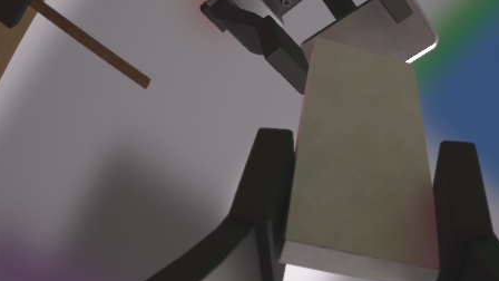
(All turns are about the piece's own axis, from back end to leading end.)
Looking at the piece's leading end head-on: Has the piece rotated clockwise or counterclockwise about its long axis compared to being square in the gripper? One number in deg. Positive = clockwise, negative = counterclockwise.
-15
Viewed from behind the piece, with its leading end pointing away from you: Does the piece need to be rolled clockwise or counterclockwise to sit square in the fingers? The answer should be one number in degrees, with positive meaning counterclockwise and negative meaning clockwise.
15
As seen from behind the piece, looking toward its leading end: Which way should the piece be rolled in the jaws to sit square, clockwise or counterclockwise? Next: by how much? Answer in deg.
Counterclockwise, 15°
